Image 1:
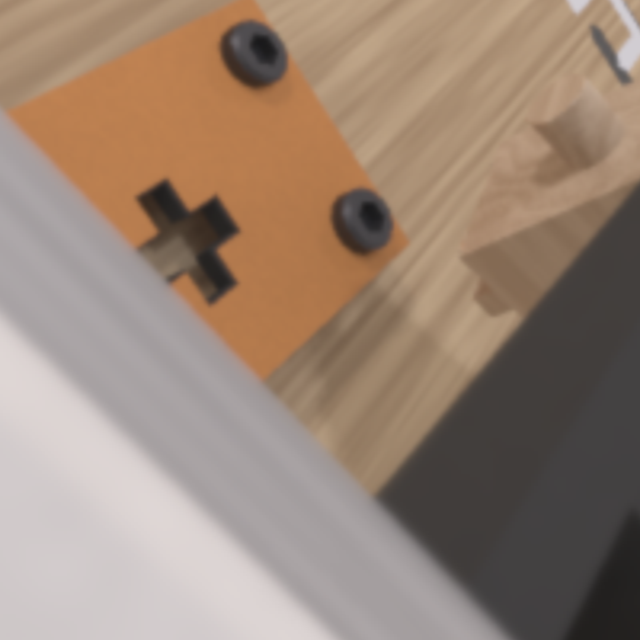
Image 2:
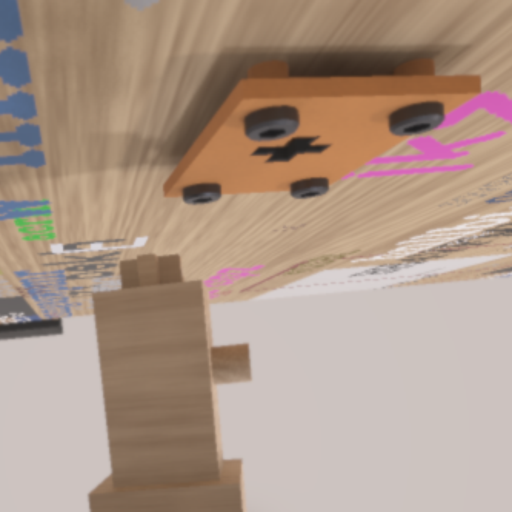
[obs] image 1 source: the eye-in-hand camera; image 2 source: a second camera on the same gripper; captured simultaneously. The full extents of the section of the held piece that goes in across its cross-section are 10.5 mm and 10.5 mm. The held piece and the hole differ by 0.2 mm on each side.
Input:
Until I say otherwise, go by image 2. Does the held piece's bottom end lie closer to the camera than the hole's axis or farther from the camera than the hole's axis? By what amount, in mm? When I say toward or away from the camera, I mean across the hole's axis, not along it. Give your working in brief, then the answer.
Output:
Image 2: tip at [150, 258], hole at [290, 150]
Image 1: tip at [493, 271], hole at [188, 241]
Let g be the gap along the axis, d the offset away from image 2's camera, and s the offset to the right in image 2
s ≈ -23.6 mm
In image 2 it looks 13.4 mm out along the axis: 0.97 g + 0.26 d + 0.03 s = 13.4
In image 1 it looks 15.9 mm across the axis (down is positive): -0.44 d - 0.9 s = 15.9
Solving: g = 11.3 mm, d = 12.1 mm
Final answer: farther, 12.1 mm

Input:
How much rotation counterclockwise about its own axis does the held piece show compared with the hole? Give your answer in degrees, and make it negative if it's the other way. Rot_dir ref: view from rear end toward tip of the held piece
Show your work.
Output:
Across its tip, its midline runs from [121, 261] to [179, 254]
Matched to the hole, that would run from [121, 260] to [178, 256]
So it's rolled about 19° counterclockwise
Final answer: 19

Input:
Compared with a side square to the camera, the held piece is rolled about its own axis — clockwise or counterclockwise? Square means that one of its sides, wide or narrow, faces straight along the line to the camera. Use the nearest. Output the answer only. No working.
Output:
counterclockwise
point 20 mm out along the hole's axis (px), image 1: [365, 160]
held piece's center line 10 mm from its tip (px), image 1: [573, 237]
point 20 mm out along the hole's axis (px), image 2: [300, 287]
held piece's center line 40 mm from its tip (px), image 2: [172, 486]
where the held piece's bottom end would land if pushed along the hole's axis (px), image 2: [143, 189]
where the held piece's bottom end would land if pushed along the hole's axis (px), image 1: [406, 308]
